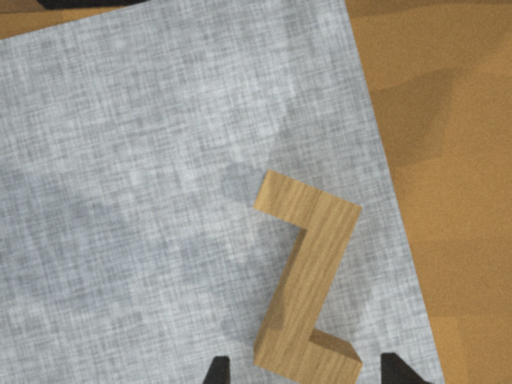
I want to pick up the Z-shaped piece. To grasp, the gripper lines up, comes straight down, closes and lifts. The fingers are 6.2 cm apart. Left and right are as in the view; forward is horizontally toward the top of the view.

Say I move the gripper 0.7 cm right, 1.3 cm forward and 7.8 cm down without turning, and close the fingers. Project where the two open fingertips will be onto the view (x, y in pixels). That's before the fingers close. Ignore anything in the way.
(250, 299) and (350, 297)

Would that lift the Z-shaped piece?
Yes

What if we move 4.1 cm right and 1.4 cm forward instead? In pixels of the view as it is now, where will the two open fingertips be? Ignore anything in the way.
(330, 351) and (481, 348)

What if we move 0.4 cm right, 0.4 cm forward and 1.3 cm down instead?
(241, 361) and (380, 358)

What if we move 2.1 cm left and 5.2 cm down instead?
(199, 336) and (311, 334)
